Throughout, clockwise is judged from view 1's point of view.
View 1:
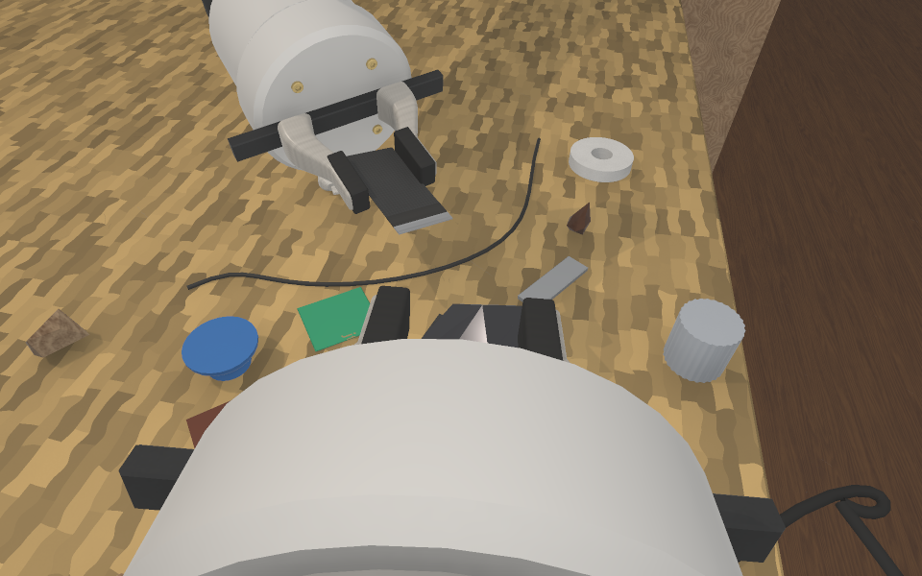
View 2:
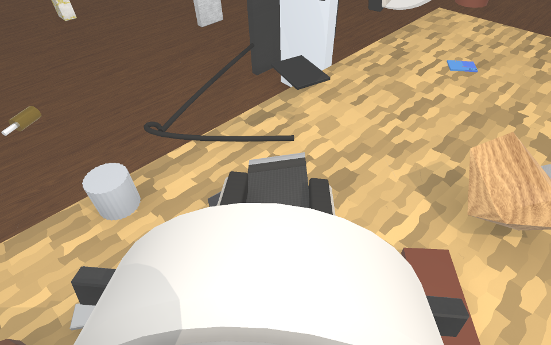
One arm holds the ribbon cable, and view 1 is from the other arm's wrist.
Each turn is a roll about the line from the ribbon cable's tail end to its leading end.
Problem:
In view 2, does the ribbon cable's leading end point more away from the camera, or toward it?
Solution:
away

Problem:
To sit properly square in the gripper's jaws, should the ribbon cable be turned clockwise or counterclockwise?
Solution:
counterclockwise

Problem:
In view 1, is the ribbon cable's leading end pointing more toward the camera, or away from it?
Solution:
toward
